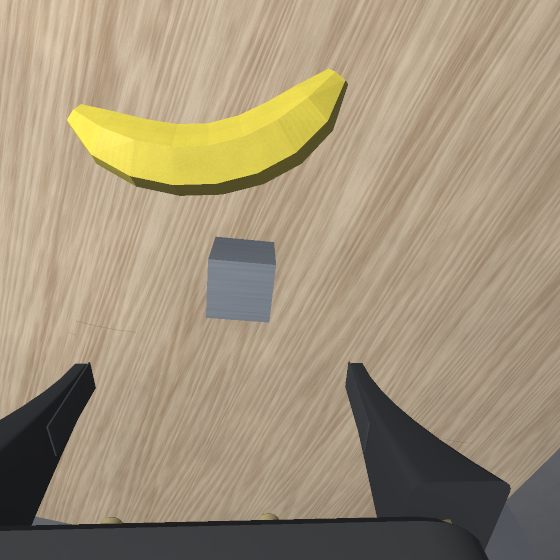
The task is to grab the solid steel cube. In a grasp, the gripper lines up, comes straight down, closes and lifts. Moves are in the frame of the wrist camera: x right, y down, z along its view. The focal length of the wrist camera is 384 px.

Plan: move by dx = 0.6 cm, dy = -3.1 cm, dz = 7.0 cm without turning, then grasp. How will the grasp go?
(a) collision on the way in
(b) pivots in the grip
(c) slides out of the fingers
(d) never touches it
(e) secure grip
e
